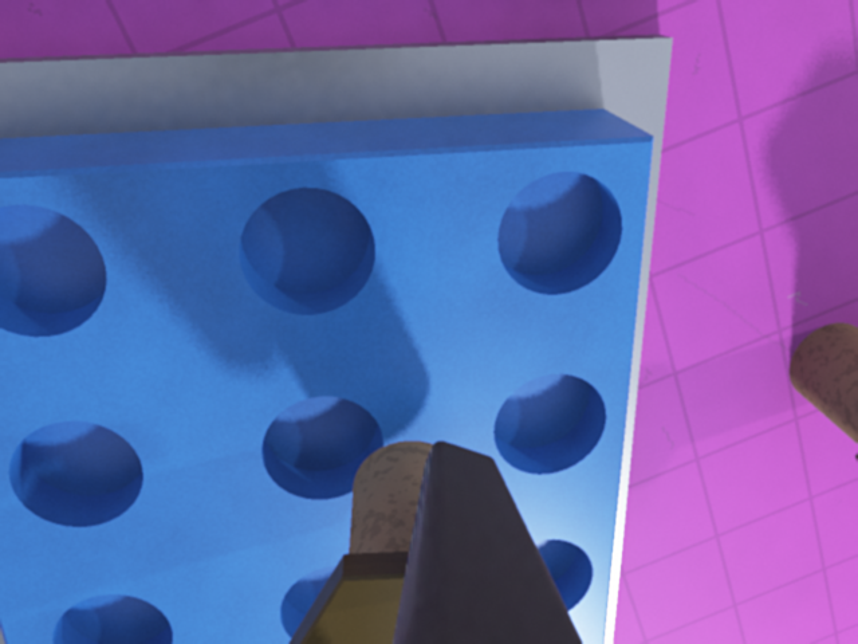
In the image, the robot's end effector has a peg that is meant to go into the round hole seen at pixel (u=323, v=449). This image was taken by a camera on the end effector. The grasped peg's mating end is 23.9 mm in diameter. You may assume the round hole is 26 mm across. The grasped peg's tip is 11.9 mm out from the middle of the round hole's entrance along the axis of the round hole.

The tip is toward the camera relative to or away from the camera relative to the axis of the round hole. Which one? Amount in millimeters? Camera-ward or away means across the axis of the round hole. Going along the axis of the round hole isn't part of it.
away, 6.3 mm

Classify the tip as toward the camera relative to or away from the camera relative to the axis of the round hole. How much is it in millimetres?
away, 6.3 mm

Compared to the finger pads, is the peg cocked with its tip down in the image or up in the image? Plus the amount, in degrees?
up, 1°

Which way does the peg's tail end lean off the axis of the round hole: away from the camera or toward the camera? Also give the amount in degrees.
toward, 3°

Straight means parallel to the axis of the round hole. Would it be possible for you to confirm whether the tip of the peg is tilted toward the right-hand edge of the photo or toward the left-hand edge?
It is tilted toward the right-hand edge.

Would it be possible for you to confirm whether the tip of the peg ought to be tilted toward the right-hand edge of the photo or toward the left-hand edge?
It ought to be tilted toward the left-hand edge.
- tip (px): (410, 490)
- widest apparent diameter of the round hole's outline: 123 px
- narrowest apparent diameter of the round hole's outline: 102 px
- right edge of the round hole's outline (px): (383, 437)
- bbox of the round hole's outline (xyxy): [261, 396, 383, 499]
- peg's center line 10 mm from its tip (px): (411, 519)
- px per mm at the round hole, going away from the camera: 4.0
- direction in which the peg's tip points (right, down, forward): [-0.04, -0.39, 0.92]
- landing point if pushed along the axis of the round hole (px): (402, 458)
